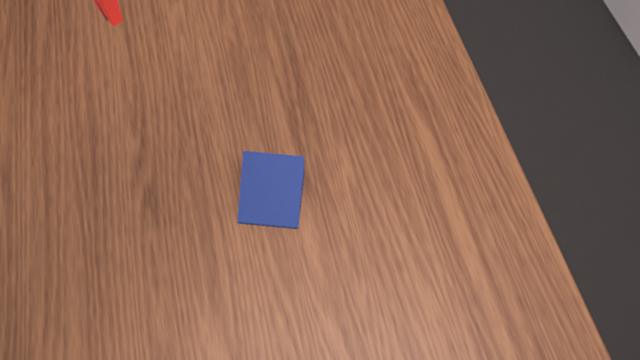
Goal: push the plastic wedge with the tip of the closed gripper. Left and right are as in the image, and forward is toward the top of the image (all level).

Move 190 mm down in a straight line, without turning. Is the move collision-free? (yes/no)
no
